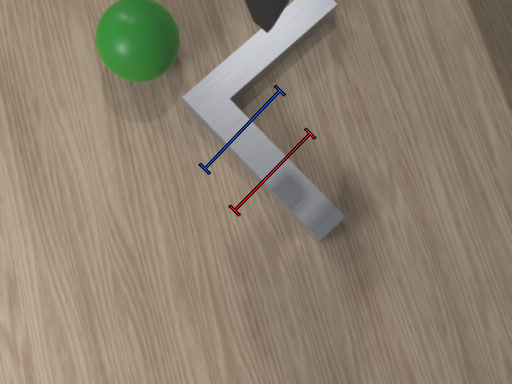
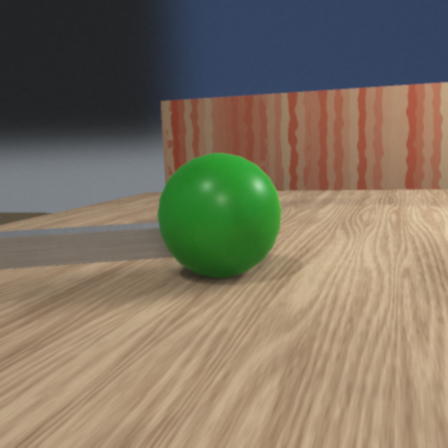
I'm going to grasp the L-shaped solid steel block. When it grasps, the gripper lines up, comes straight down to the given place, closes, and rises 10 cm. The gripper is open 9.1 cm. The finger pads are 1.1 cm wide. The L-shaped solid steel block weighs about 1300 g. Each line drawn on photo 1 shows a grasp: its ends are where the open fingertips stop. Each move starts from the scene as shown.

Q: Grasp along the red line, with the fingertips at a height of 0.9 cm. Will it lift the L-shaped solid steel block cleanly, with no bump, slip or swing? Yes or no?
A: No

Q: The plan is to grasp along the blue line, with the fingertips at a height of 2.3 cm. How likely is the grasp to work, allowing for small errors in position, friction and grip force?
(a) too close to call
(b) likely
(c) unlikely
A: c
